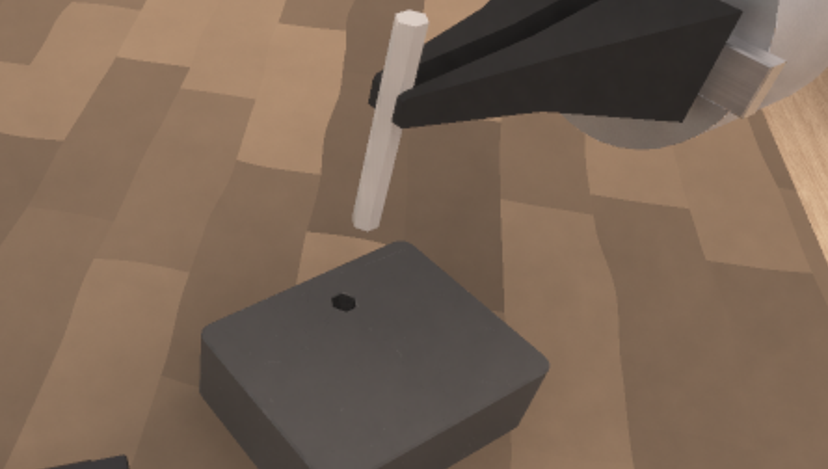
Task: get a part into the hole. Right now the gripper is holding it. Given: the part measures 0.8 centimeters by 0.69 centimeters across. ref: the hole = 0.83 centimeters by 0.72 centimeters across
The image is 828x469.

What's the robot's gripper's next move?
Move the part 0.08 cm left. Then guide it straight in.
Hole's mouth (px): x=344, y=301
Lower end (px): x=365, y=222
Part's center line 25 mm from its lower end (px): x=382, y=148
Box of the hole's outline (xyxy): [332, 292, 356, 310]
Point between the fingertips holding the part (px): x=384, y=102
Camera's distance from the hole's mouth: 25.9 cm
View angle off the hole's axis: 46 degrees
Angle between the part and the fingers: 90 degrees
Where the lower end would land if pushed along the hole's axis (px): x=346, y=302
